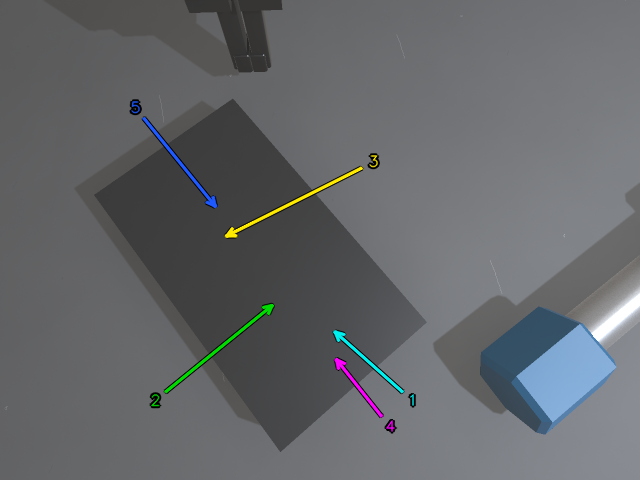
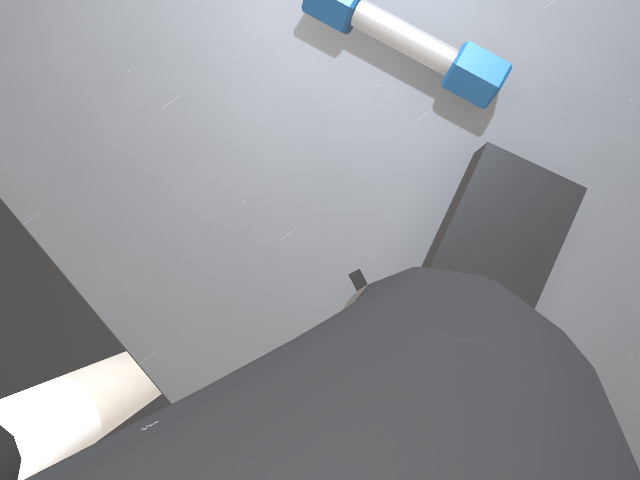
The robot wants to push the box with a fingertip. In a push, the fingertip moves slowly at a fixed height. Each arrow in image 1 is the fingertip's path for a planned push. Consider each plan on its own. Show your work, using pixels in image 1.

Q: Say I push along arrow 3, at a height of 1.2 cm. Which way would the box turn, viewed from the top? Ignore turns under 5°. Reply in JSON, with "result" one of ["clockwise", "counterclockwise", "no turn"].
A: Center of mass: [258, 262]
Path: [361, 168] to [226, 235]
Looking along the push, its line passes 2.4 cm right of the center of mass.
Pushing on the right turns it counterclockwise.
Answer: {"result": "counterclockwise"}

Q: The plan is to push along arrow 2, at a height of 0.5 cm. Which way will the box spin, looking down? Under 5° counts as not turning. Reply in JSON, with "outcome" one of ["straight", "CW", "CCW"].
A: Center of mass: [258, 262]
Path: [165, 391] to [272, 305]
Looking along the push, its line passes 2.3 cm right of the center of mass.
Pushing on the right turns it counterclockwise.
Answer: {"outcome": "CCW"}
